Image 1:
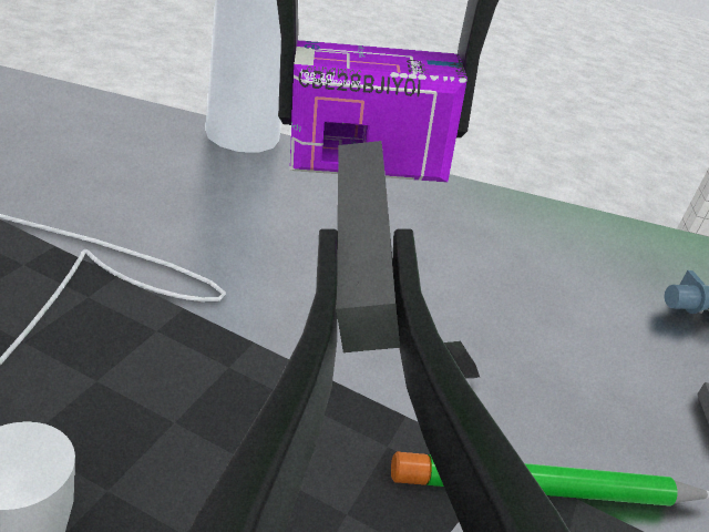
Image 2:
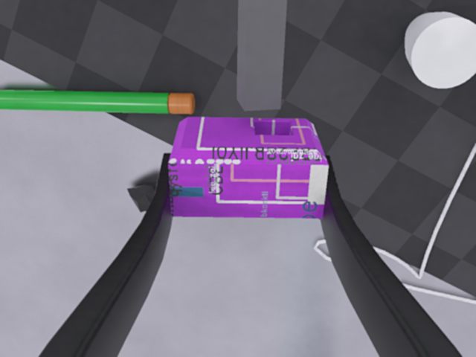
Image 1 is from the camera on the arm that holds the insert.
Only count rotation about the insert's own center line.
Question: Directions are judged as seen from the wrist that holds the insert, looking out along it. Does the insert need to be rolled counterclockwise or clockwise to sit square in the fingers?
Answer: Clockwise

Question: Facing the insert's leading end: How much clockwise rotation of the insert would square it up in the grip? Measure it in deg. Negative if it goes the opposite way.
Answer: -7

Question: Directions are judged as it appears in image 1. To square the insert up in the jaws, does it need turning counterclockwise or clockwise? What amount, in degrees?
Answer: 7° clockwise

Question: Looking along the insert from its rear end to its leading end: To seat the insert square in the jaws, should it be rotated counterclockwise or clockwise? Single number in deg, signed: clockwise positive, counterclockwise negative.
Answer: +7
